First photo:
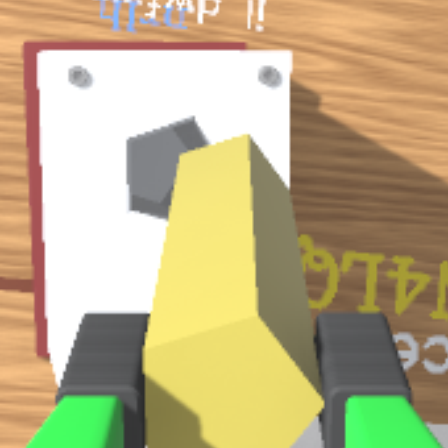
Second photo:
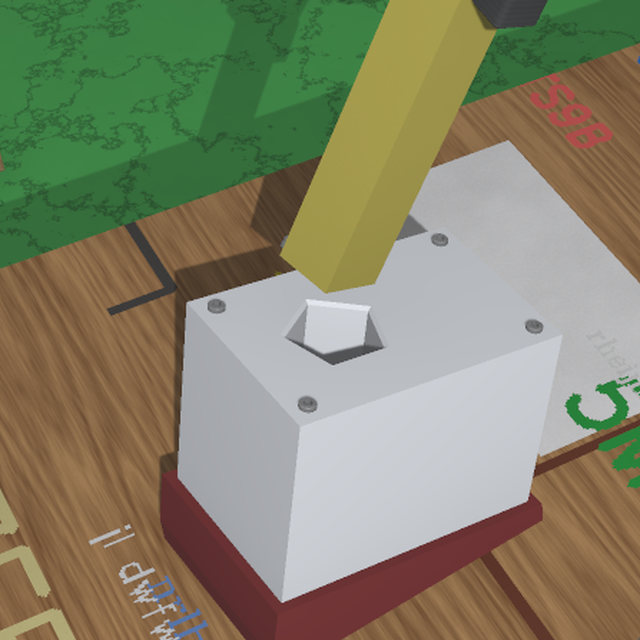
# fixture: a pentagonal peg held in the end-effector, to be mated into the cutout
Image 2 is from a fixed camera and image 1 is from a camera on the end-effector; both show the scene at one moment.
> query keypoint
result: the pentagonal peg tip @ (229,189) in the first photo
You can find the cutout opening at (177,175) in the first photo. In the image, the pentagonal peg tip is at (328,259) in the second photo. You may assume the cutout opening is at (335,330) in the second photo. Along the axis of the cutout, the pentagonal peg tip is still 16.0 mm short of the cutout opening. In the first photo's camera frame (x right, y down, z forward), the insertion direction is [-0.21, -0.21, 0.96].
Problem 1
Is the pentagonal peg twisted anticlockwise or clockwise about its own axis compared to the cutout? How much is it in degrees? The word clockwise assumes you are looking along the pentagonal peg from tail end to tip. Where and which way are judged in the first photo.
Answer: 1° anticlockwise
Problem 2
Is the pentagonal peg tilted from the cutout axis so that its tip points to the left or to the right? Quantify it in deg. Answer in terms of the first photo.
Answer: 12° right
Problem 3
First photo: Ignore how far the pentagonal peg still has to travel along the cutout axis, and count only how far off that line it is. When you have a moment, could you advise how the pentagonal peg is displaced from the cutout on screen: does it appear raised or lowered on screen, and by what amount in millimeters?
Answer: Lowered, 1.7 mm
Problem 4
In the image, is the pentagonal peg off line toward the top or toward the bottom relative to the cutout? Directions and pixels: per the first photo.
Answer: Toward the bottom
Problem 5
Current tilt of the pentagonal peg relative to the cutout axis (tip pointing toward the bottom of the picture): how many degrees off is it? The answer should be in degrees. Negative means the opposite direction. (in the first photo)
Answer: -9
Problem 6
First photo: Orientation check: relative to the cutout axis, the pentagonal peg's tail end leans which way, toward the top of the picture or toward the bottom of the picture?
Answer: Down
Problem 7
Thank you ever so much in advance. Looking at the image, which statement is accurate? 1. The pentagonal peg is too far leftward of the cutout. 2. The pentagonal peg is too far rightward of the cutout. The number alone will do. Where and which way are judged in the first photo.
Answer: 2
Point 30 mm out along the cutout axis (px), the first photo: (201,188)
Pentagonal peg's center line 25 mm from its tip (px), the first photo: (228,220)
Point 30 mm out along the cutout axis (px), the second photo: (347,234)
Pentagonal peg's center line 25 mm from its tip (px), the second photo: (361,187)
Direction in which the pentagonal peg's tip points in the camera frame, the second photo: [-0.41, 0.68, 0.60]
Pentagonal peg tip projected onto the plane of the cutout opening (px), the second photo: (323,309)
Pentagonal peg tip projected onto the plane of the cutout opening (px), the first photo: (215,182)
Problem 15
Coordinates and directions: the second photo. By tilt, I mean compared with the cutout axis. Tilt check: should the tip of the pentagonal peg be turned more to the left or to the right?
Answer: right
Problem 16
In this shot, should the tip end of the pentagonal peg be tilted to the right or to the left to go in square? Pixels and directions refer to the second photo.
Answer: It should be tilted to the right.
